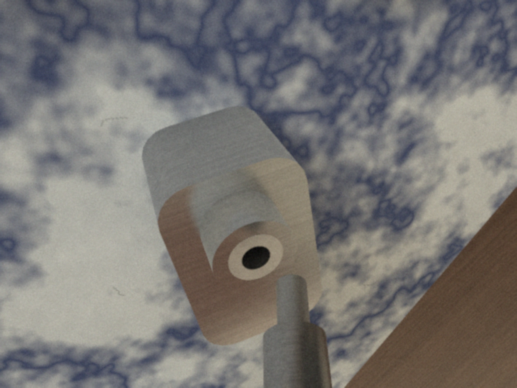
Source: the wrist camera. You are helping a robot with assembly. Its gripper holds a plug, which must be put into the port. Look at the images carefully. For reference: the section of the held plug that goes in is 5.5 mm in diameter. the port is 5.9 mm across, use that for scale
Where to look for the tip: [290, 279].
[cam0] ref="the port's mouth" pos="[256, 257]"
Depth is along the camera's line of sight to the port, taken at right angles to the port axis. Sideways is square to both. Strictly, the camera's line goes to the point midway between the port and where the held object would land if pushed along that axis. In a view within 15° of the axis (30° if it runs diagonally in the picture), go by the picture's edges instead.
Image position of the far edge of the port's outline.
[261, 267]
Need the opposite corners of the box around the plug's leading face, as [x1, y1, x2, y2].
[280, 273, 301, 285]
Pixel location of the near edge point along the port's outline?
[250, 248]
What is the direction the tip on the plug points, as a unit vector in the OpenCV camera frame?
[0.00, -0.70, 0.71]
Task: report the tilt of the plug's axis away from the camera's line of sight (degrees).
55.8°
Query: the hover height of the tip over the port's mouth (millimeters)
9.3 mm
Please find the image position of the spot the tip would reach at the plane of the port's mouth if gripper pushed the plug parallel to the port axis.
[272, 247]
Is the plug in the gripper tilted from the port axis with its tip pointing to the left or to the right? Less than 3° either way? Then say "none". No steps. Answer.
Right
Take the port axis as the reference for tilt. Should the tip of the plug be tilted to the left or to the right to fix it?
The tip should be tilted to the left.
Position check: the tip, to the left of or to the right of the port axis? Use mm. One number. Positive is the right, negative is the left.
3.8
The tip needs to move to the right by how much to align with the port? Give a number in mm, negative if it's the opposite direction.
-3.8
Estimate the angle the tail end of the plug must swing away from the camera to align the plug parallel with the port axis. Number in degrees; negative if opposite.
-4.0
